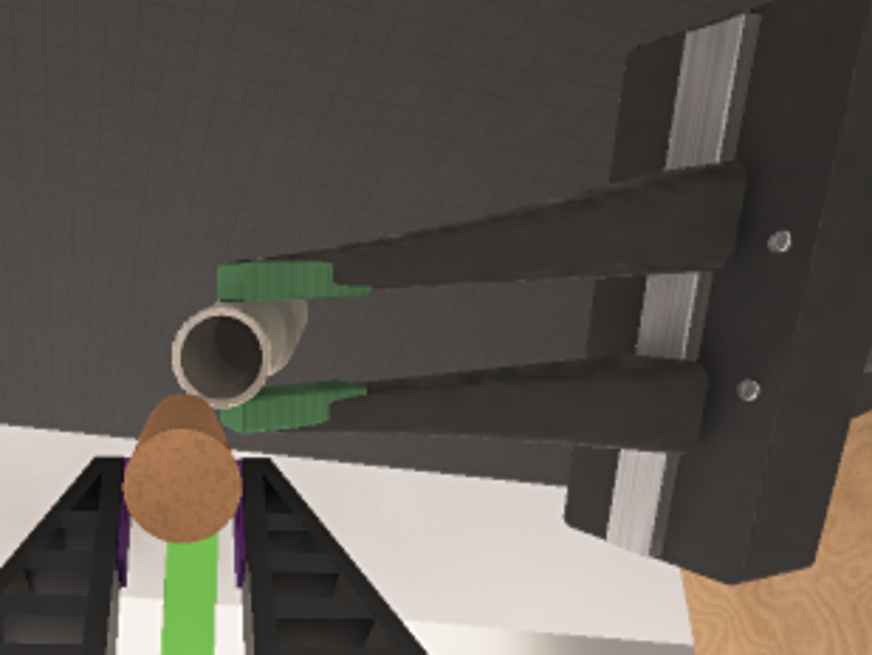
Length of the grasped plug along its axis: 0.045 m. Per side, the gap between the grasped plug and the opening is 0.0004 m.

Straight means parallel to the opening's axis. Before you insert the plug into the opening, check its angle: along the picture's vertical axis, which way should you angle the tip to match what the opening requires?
Up
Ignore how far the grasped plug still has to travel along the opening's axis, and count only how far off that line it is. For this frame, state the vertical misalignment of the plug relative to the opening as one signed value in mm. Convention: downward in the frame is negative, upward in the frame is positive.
-12.9 mm
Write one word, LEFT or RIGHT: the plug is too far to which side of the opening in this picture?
LEFT
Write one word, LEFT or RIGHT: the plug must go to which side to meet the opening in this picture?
RIGHT
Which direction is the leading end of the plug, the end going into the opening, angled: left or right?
left
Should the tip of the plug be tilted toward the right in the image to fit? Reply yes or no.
yes
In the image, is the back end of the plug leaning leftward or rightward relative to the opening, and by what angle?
Rightward, 11°
